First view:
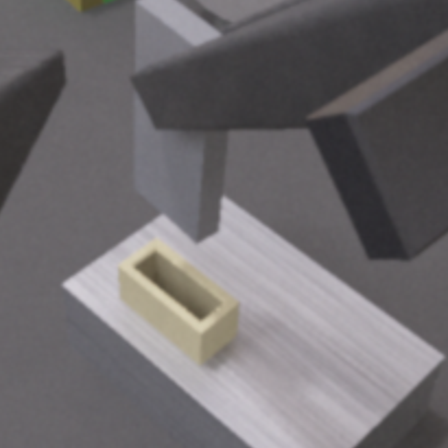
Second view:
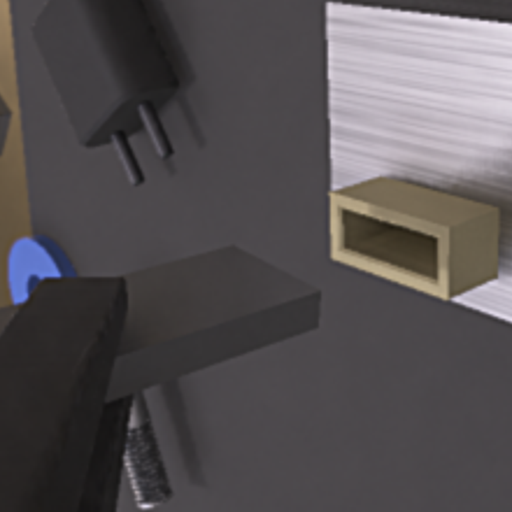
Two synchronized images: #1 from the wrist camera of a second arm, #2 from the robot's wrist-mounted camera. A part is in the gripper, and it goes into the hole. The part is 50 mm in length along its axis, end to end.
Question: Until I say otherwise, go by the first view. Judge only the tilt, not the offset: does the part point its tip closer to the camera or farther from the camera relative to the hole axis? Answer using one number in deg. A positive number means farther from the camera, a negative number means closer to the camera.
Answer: -2

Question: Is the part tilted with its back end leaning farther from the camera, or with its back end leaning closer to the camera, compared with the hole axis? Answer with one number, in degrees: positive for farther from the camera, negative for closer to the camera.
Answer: 2

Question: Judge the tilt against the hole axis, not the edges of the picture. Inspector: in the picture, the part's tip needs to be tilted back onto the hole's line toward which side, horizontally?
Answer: Right

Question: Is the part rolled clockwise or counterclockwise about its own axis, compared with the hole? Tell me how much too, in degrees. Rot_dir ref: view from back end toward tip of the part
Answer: 5° clockwise
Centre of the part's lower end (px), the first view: (175, 210)
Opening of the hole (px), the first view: (178, 283)
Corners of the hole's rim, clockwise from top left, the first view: (132, 265), (156, 248), (224, 301), (200, 320)
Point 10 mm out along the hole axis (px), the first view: (178, 256)
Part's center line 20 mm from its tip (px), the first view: (179, 142)
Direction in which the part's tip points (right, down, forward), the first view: [-0.09, 0.68, 0.72]
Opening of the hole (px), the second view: (386, 243)
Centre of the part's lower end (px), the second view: (275, 284)
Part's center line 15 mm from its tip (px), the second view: (201, 307)
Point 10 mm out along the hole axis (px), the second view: (346, 259)
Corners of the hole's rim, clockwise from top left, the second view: (339, 208), (436, 238), (436, 282), (341, 248)
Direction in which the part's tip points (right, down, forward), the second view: [0.75, -0.21, 0.63]
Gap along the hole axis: 25.6 mm
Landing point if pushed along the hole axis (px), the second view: (383, 243)
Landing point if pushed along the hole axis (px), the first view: (175, 282)
